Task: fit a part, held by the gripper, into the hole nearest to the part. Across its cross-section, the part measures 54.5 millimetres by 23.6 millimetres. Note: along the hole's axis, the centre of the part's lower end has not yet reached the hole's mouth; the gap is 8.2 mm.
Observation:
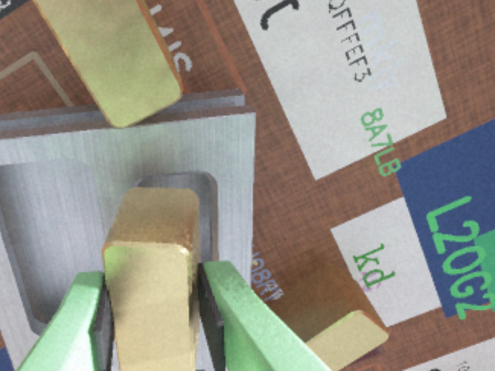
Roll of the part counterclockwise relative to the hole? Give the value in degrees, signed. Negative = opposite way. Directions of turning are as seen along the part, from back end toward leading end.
-1

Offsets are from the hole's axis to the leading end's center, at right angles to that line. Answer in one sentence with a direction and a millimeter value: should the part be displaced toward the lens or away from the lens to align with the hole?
It should be displaced 3.1 mm away from the lens.

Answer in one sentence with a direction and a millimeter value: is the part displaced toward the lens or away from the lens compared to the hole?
It is displaced 3.1 mm toward the lens.

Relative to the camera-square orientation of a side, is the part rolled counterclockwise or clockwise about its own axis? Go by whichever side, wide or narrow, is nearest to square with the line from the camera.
counterclockwise

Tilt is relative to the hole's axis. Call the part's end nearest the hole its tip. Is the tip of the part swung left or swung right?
It's swung right.

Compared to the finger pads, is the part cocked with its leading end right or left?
right

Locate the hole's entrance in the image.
[177, 246]

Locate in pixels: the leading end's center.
[165, 256]

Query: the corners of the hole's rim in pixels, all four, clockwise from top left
[134, 182], [211, 174], [214, 301], [149, 307]

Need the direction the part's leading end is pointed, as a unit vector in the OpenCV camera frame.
[0.19, -0.51, 0.84]

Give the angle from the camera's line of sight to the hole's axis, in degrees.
38°

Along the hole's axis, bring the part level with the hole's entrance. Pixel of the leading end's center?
[163, 241]

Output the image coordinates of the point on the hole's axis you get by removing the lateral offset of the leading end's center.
[180, 261]
